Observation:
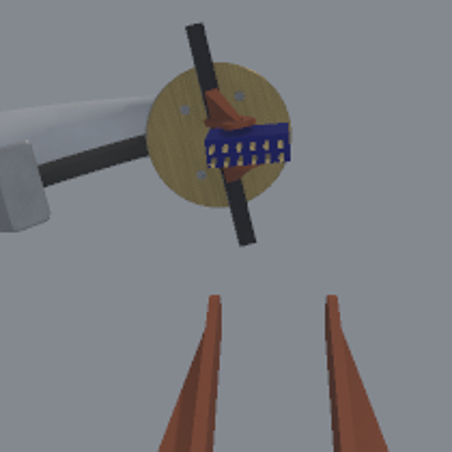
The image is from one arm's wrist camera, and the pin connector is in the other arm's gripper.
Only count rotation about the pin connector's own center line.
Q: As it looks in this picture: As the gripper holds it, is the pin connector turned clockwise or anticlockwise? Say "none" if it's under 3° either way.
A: Clockwise
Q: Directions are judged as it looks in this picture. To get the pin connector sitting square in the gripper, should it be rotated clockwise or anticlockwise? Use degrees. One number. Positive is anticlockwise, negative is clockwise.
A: 8
